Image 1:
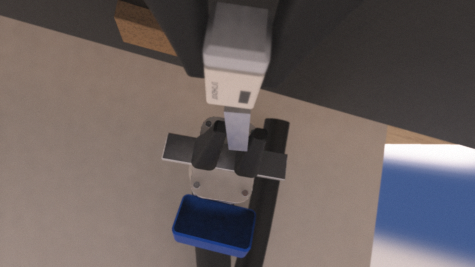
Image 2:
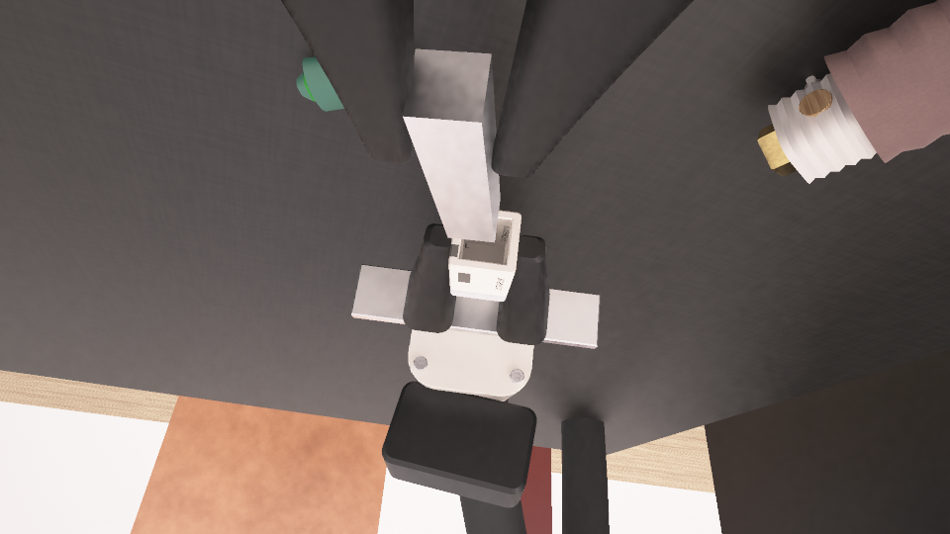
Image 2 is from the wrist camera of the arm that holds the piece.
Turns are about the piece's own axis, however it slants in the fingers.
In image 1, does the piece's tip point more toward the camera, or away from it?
toward
